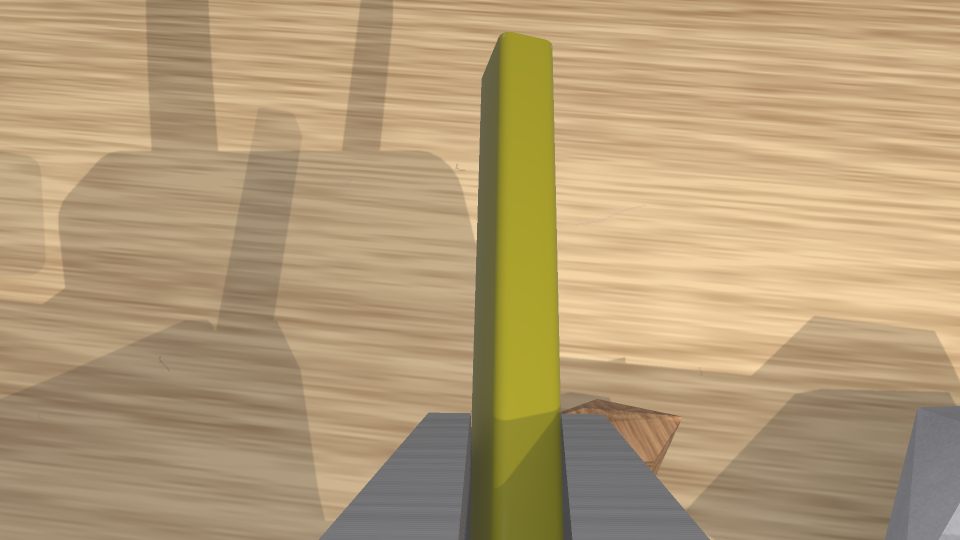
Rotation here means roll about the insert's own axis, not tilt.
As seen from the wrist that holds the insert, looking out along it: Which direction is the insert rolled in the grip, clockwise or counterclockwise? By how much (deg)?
17.5° clockwise
